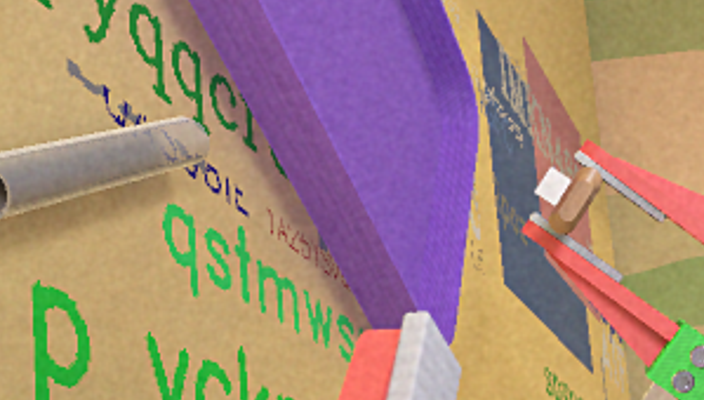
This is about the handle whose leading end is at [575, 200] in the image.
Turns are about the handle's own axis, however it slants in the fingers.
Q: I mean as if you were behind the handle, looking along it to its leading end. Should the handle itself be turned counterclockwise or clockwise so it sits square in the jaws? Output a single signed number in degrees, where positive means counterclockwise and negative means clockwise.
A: 3
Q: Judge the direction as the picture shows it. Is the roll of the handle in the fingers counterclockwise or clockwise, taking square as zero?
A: counterclockwise
